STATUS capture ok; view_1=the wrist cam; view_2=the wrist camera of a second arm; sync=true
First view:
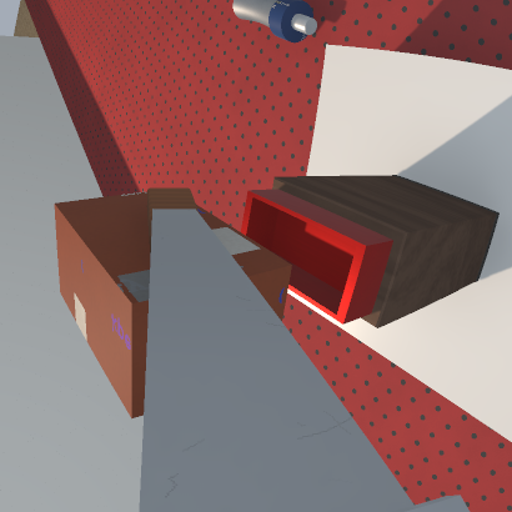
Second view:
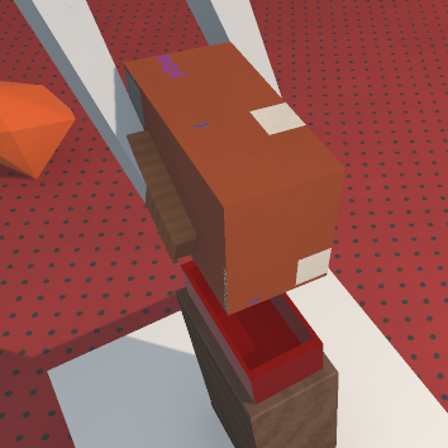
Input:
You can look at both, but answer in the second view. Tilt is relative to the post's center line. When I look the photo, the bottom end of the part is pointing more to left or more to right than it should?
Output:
left

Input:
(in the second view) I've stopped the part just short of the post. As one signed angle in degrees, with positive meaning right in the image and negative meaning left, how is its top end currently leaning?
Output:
6°

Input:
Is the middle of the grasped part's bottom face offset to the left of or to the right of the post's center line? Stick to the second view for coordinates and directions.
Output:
Left

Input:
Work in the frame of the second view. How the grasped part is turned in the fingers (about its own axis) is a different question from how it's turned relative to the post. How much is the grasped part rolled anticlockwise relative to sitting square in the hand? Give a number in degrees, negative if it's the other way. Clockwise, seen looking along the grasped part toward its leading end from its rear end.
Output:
0

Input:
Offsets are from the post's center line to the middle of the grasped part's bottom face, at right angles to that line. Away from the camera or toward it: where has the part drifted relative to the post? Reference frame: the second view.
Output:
Away from it

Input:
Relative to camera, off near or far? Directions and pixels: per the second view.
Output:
Far
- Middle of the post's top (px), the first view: (292, 251)
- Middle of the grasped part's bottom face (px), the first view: (217, 269)
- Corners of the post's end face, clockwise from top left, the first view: (247, 190), (366, 245), (342, 324), (236, 255)
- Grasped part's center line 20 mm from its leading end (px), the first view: (141, 285)
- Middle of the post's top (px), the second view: (247, 302)
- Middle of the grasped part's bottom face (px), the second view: (230, 224)
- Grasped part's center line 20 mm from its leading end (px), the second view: (228, 161)
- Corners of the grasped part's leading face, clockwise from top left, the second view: (142, 177), (232, 152), (326, 276), (227, 316)
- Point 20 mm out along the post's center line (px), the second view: (239, 255)
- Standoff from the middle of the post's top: 28.8 mm
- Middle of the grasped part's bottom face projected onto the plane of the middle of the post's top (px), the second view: (243, 295)
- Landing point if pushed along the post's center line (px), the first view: (299, 255)

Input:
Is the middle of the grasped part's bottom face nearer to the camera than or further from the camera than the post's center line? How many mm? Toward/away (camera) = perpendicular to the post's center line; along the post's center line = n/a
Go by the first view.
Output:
Nearer, 2.5 mm
